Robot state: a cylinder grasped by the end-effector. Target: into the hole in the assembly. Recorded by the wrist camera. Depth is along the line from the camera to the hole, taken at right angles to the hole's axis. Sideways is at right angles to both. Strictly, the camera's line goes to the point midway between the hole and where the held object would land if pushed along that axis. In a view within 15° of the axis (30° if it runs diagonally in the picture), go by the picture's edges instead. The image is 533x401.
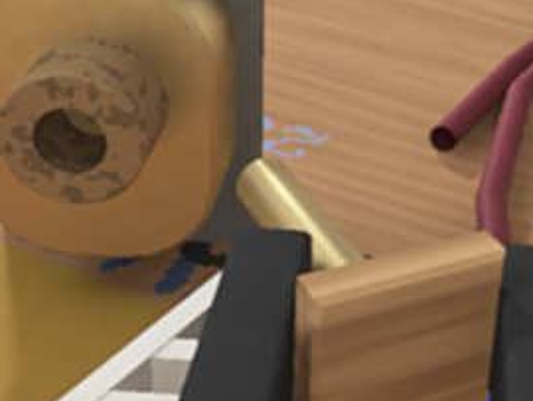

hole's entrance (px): (69, 141)
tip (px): (263, 182)
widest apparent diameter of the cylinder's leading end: 56 px
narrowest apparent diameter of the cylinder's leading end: 44 px
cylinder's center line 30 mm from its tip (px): (401, 353)
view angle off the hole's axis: 32°
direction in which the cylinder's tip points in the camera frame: [-0.53, -0.40, 0.75]
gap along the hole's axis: 5.2 mm
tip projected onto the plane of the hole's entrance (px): (271, 158)
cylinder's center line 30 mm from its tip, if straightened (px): (200, 374)
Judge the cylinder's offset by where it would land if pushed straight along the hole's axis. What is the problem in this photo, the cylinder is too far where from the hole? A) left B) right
B
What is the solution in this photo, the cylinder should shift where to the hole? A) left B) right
A
